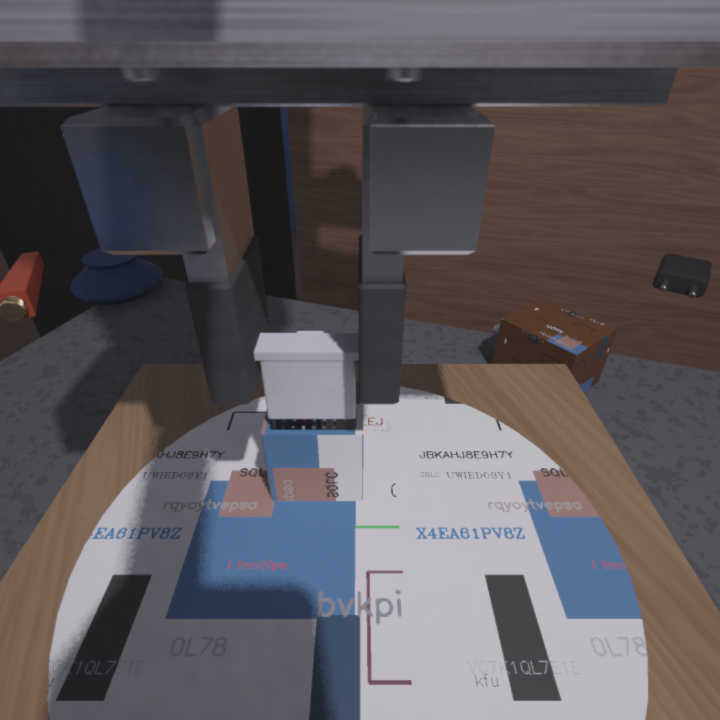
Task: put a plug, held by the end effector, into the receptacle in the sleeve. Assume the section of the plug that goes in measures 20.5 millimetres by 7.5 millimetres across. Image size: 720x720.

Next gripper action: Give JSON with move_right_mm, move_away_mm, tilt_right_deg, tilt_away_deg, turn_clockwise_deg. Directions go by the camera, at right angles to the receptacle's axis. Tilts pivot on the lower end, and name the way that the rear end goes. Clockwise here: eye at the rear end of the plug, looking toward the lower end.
{"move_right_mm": 0.0, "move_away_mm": 0.0, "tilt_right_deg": 0, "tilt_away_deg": 0, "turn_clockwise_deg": 0}

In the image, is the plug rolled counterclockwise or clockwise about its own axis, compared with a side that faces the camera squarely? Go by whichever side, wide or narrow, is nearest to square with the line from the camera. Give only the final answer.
Clockwise
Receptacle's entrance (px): [313, 418]
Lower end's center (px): [312, 409]
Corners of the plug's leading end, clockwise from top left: [272, 399], [355, 399], [355, 419], [267, 419]
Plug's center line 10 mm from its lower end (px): [310, 375]
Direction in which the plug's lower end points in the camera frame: [0.00, 0.82, 0.57]
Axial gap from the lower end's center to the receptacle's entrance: 3.1 mm
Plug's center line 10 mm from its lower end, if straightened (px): [310, 375]
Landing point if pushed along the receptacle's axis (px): [313, 418]
